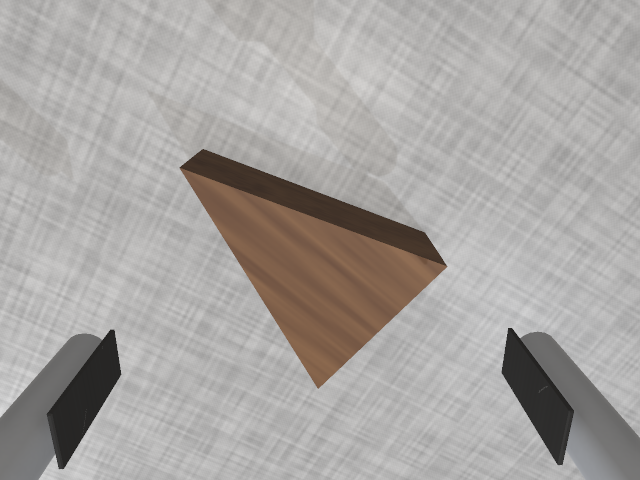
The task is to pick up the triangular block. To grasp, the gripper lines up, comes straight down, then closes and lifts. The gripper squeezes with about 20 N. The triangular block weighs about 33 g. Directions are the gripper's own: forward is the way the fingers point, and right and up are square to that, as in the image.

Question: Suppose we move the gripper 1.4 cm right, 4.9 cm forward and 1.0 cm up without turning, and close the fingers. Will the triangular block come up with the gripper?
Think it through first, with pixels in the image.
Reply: Open fingertips: (215, 239) and (495, 239)
Their height above the table: 0.7 cm
Way in: clear.
The fingers overlap it by 2.2 cm from their tips.
Width at the pads: 5.7 cm
Once gripped, the pads press on it about 10° from head-on.
Weight: about 33 g
Center of mass: (317, 260), 0.9 cm horizontally from the middle of where it's gripped
The pads can hold that.
Answer: Yes
